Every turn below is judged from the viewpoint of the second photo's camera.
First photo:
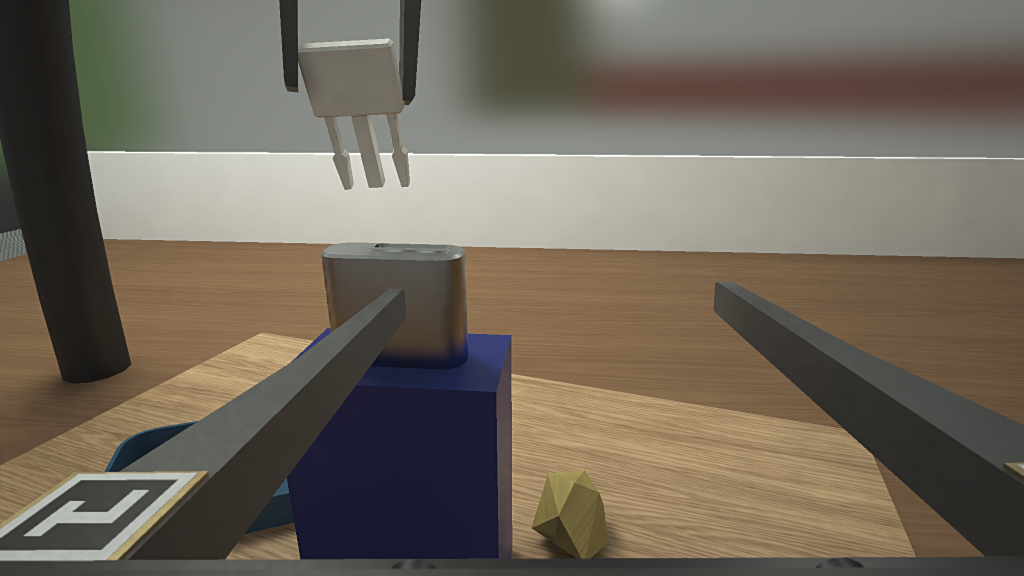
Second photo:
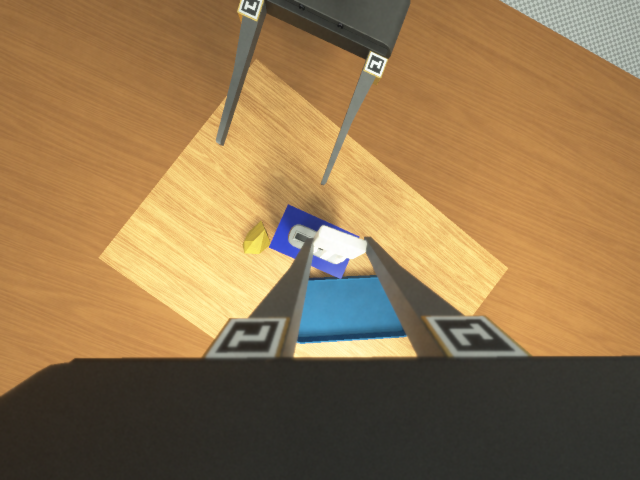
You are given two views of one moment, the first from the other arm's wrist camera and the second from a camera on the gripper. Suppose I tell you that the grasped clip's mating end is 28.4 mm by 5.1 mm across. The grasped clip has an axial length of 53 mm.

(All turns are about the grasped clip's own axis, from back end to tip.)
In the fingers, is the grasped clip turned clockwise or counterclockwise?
clockwise
